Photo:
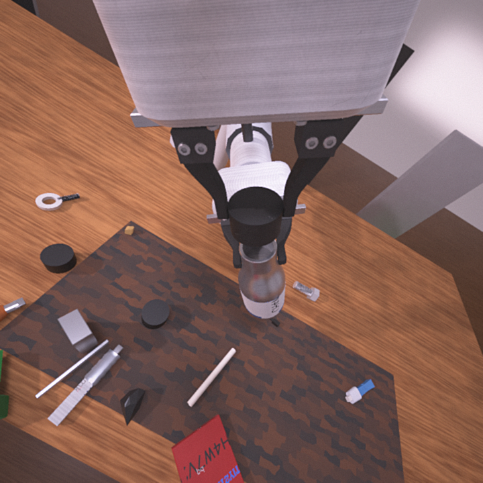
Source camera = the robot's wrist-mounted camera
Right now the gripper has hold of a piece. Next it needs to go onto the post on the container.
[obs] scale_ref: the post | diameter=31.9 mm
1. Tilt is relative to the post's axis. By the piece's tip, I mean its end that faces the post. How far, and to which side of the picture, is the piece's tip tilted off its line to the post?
4° to the left
